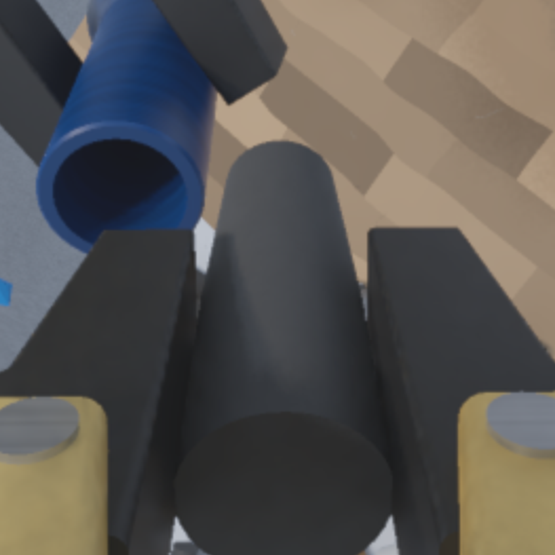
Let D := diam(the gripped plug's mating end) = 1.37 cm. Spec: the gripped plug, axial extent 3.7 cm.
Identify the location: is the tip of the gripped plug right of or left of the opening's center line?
right
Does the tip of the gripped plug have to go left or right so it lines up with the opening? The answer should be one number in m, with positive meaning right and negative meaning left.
-0.0166
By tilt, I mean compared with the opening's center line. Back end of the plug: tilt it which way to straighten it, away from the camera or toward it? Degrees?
Away from the camera, 2°
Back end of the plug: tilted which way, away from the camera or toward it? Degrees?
Toward the camera, 2°
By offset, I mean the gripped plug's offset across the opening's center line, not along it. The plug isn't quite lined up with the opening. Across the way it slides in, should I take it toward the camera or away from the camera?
away
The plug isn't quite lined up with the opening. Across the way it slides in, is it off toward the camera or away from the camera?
toward
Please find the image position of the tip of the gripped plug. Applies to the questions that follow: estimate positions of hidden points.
x=280, y=188
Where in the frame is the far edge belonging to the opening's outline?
x=114, y=250
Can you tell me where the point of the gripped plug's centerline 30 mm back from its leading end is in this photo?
x=282, y=416
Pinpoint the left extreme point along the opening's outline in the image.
x=52, y=188
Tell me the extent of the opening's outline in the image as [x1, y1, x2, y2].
[52, 138, 187, 250]
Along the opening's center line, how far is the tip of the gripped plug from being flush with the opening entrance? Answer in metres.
0.0045 m
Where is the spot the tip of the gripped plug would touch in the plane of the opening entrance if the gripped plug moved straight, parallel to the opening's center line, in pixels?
x=279, y=163
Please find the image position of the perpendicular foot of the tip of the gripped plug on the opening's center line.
x=113, y=221
